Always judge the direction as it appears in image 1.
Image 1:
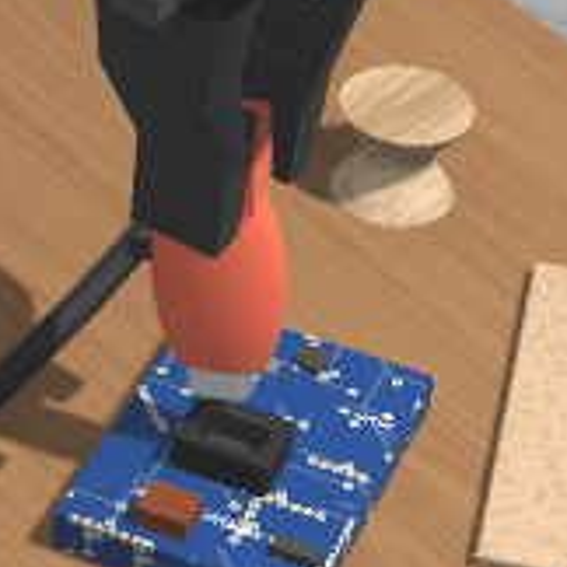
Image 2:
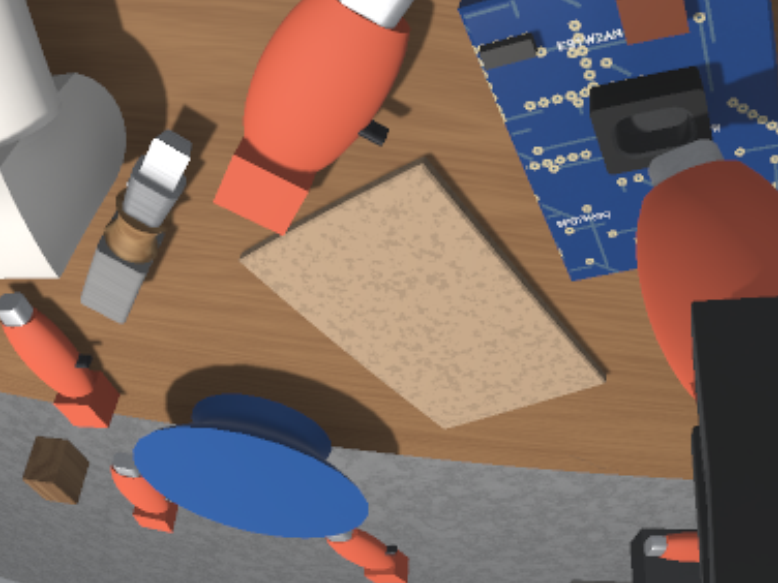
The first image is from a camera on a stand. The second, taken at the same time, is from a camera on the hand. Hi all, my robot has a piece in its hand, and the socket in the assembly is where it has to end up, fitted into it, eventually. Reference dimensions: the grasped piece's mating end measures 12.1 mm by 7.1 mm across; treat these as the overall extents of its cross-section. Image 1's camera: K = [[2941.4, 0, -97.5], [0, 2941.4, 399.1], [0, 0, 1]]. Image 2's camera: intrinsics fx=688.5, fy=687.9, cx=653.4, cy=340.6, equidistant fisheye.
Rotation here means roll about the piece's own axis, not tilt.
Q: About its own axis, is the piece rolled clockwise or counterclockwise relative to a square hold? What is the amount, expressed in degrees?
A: counterclockwise, 16 deg
